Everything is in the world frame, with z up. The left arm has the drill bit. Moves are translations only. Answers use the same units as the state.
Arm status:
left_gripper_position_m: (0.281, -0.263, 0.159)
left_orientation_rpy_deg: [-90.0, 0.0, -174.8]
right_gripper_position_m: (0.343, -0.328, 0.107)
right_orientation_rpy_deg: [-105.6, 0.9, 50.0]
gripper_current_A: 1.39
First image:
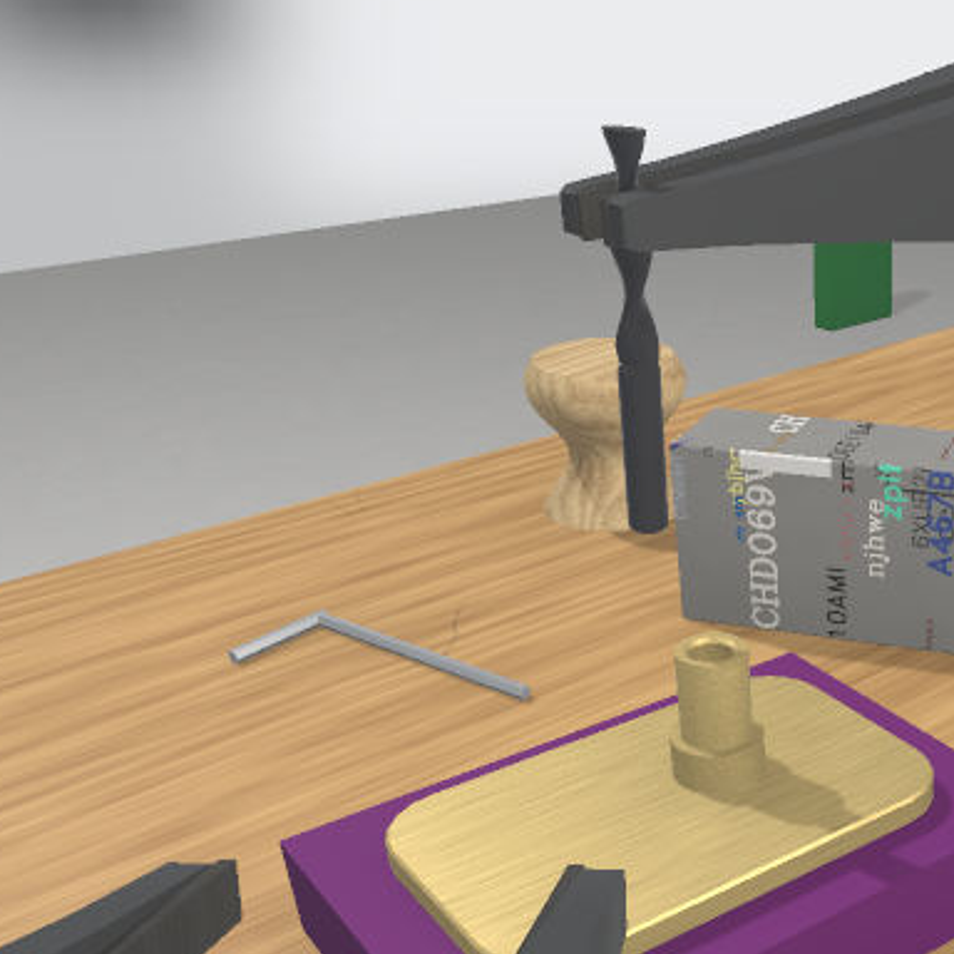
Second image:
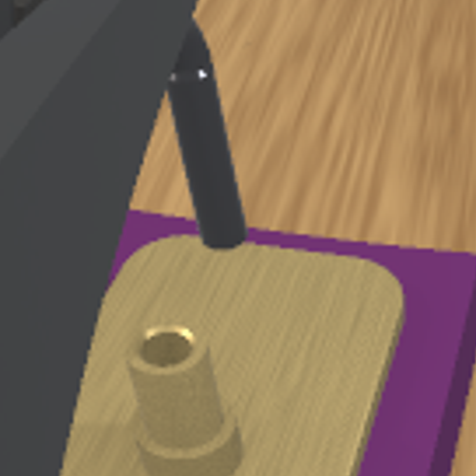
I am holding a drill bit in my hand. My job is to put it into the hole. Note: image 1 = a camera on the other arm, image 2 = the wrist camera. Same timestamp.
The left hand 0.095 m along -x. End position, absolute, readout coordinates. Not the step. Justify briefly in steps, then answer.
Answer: Now at (0.281, -0.263, 0.159)
Move by (-0.095, 0.000, 0.000)
x: 0.281 - 0.095 = 0.186
y: -0.263 + 0.000 = -0.263
z: 0.159 + 0.000 = 0.159
Final answer: (0.186, -0.263, 0.159)
